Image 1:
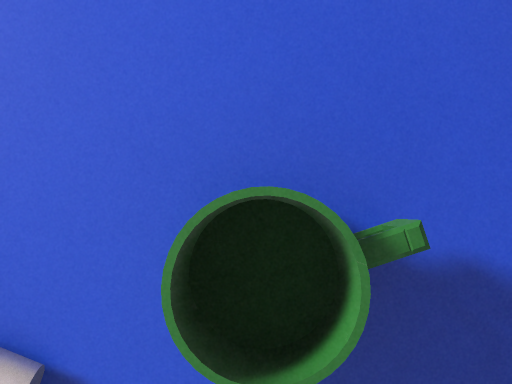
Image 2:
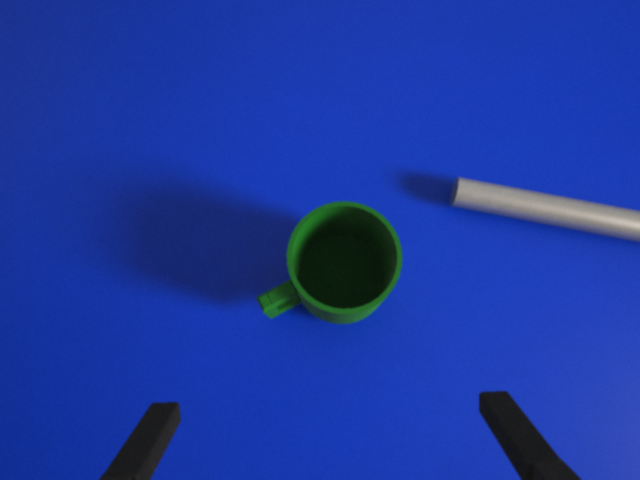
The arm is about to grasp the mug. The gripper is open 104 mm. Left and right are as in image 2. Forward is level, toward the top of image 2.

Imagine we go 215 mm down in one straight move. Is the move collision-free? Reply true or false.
true
